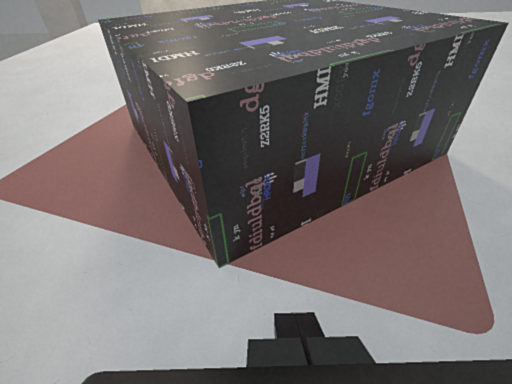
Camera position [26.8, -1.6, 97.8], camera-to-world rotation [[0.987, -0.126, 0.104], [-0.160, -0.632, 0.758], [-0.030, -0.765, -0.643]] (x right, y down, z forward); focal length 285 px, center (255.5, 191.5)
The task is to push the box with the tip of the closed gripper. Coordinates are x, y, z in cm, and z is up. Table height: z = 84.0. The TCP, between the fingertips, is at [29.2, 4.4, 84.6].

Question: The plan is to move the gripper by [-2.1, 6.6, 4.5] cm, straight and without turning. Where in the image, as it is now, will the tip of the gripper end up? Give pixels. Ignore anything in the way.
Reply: [228, 166]

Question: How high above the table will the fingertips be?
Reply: 5.1 cm

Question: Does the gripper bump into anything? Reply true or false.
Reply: true
